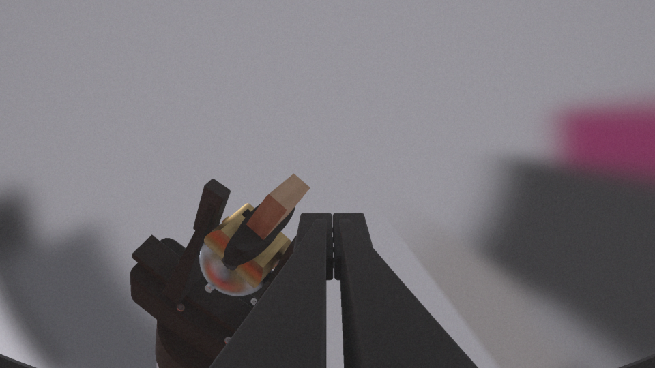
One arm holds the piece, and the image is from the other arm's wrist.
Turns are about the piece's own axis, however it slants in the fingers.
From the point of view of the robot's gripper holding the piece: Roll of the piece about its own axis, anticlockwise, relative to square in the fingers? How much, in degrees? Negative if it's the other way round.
4

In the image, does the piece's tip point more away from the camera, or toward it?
toward

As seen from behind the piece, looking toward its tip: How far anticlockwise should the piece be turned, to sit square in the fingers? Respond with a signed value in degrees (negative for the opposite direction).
-4

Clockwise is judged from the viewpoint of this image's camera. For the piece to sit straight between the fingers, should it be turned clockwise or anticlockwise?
anticlockwise
